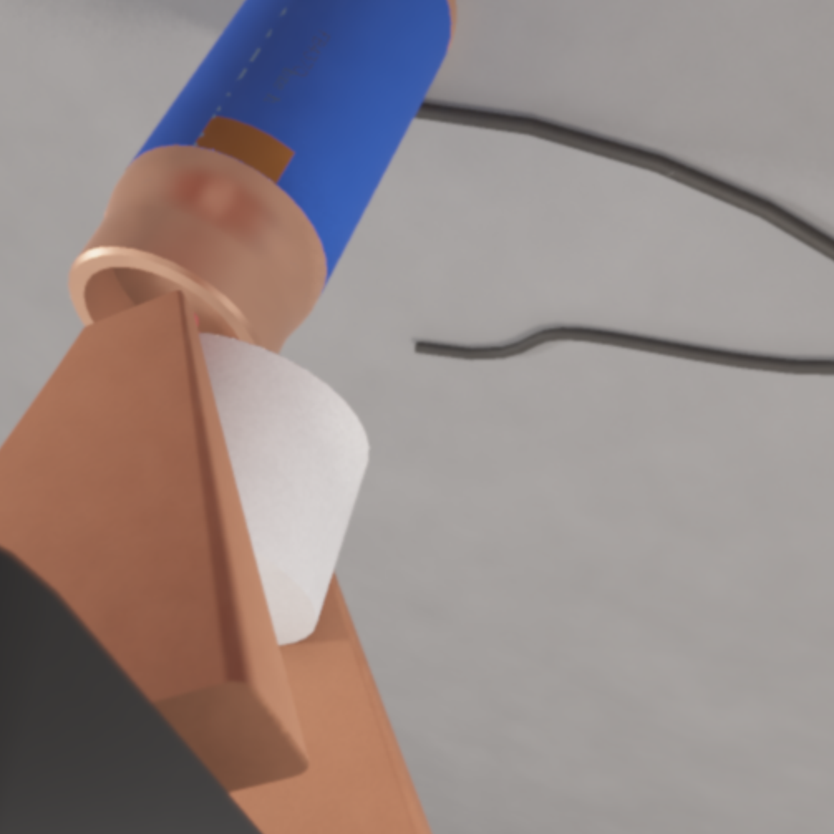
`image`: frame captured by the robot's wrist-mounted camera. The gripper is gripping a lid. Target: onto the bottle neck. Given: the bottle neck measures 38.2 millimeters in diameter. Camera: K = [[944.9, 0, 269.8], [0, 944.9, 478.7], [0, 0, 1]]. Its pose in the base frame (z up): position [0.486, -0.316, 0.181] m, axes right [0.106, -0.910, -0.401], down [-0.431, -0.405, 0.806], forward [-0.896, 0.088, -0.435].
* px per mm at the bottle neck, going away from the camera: 3.0
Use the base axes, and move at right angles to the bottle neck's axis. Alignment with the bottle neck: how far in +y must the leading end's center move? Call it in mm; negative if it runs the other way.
19
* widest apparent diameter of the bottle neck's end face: 215 px
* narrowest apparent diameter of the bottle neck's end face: 108 px
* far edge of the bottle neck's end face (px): [144, 378]
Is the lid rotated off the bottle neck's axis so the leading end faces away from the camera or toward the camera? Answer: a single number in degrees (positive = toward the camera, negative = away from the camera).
-3
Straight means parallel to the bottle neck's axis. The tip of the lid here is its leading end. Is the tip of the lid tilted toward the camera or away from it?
away
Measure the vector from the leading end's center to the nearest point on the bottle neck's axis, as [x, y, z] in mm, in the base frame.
[-4.0, 19.3, 0.0]
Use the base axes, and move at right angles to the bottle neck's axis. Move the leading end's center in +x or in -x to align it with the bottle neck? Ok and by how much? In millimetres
-x, 4 mm
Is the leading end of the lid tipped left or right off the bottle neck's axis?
left
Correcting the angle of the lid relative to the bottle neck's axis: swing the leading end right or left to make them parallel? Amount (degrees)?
right, 5°
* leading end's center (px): [238, 421]
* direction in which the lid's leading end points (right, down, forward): [0.31, -0.83, 0.47]
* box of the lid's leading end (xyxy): [112, 330, 368, 494]
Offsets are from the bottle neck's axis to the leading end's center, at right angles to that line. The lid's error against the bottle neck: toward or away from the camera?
Toward
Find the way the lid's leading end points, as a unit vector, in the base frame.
[-0.03, 0.10, -0.99]
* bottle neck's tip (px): [164, 333]
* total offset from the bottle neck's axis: 20 mm
